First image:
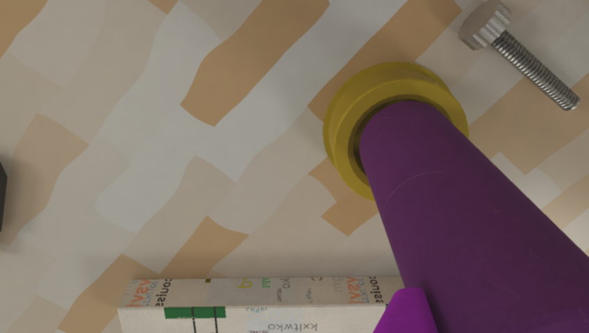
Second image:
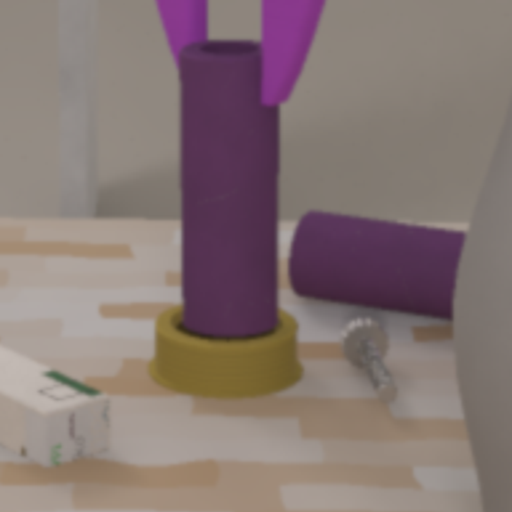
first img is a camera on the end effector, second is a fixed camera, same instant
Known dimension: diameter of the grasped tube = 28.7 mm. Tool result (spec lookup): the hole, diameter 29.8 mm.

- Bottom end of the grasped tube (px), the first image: (405,145)
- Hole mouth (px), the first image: (401,146)
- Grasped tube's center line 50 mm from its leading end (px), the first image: (466,243)
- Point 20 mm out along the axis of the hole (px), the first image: (421,175)
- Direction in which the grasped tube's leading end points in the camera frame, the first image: [0.00, -0.43, 0.90]
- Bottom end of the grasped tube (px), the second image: (230,320)
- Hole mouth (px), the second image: (226,322)
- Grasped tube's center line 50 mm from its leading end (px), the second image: (229,157)
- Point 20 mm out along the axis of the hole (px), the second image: (227,258)
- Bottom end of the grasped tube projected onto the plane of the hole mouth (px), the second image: (230,322)
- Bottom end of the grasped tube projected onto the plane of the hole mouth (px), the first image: (404,144)
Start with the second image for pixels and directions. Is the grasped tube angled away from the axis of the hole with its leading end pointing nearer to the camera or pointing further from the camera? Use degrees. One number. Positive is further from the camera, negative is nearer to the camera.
-1
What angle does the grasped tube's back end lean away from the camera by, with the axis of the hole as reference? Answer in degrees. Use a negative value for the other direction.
1
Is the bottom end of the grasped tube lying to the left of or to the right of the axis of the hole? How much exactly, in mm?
Right, 1.2 mm
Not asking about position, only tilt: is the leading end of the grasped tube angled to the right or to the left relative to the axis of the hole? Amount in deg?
Right, 1°
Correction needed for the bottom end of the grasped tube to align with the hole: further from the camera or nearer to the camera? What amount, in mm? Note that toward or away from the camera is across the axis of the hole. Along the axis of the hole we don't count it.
Further, 0.3 mm
